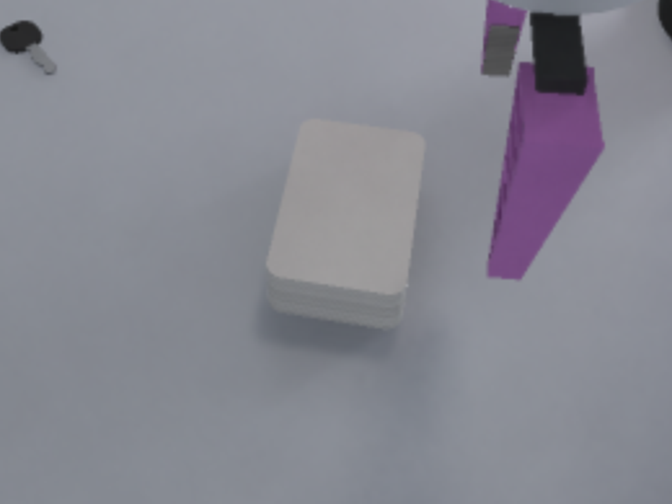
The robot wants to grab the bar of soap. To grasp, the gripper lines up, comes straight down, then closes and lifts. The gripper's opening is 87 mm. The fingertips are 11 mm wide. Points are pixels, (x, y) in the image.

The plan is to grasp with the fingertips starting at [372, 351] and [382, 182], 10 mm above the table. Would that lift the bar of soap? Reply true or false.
false
